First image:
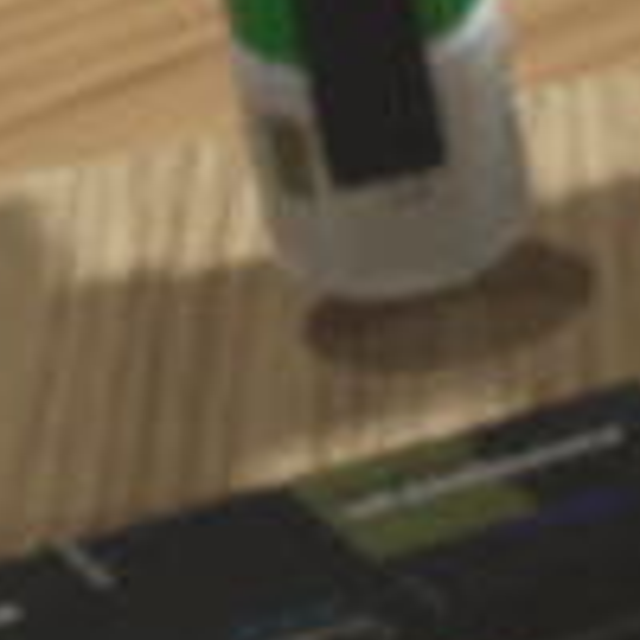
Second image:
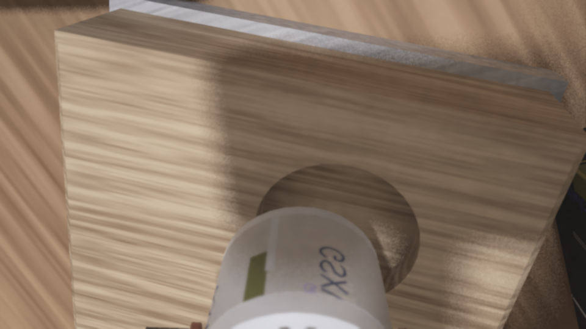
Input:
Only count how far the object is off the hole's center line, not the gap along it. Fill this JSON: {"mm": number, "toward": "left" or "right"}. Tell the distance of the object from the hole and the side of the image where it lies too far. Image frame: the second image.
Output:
{"mm": 5.0, "toward": "left"}
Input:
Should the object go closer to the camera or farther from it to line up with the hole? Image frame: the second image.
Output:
Closer
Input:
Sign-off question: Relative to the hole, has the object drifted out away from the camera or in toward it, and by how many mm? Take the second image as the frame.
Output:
Out away from the camera, 3.5 mm
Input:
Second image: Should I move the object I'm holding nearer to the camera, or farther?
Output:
I should move it nearer.
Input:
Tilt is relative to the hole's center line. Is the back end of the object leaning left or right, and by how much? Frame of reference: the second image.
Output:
Right, 9°
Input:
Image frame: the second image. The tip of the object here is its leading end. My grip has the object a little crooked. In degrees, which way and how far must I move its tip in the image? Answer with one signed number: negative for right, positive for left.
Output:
-9°
